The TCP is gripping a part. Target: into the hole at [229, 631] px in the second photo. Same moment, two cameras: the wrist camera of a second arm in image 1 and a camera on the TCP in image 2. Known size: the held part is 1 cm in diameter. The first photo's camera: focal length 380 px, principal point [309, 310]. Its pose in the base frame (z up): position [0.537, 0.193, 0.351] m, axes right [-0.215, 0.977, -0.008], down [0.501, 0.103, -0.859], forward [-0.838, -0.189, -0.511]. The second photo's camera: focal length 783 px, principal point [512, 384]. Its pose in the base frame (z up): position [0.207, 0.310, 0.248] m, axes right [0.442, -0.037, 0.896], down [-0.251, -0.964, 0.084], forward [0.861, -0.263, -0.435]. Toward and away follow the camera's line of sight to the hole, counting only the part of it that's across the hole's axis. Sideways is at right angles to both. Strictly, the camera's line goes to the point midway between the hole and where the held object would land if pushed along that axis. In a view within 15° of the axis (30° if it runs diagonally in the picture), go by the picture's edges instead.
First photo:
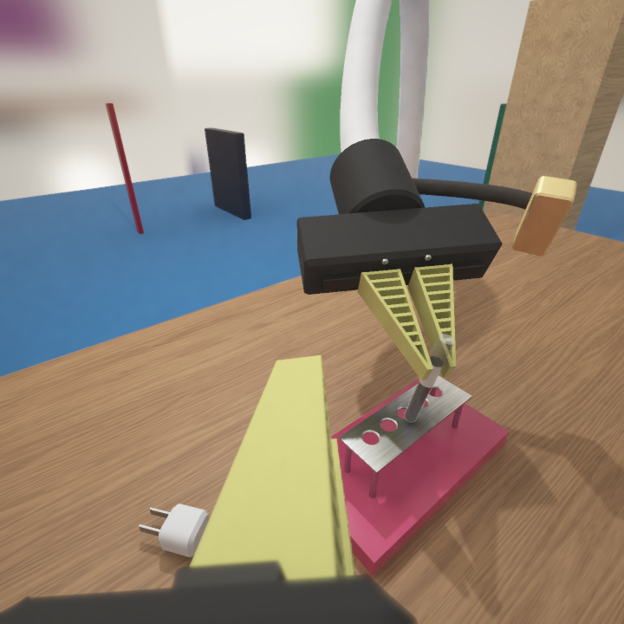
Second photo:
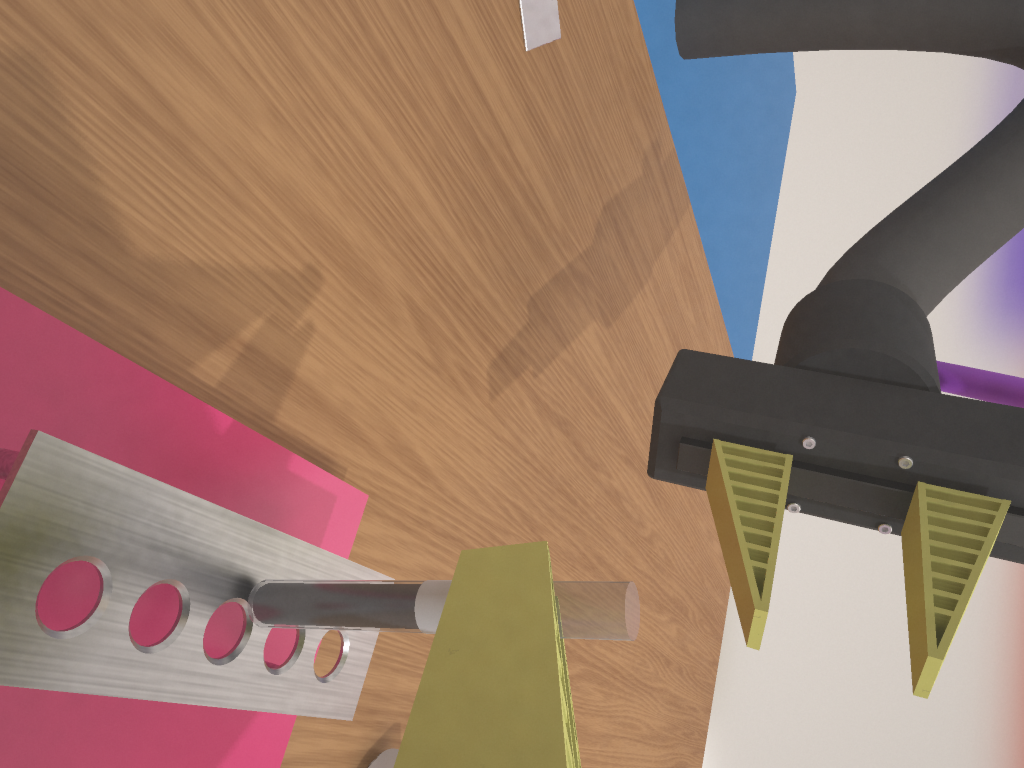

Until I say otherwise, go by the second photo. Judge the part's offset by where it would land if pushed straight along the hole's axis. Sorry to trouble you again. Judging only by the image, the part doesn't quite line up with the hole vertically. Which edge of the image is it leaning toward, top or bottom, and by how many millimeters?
Top, 7 mm

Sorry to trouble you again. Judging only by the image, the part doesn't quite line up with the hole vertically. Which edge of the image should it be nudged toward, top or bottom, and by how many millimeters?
Bottom, 7 mm

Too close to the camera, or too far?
Too far.

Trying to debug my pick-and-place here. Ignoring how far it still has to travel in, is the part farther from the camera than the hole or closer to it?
Farther
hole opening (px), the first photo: [405, 412]
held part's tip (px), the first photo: [409, 417]
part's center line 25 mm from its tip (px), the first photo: [419, 396]
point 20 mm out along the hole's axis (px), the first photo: [408, 393]
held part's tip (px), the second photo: [262, 603]
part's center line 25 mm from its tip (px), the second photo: [359, 605]
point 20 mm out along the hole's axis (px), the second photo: [303, 653]
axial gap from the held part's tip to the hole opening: 3 mm
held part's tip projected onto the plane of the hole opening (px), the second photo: [252, 600]
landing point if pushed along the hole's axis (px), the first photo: [409, 420]
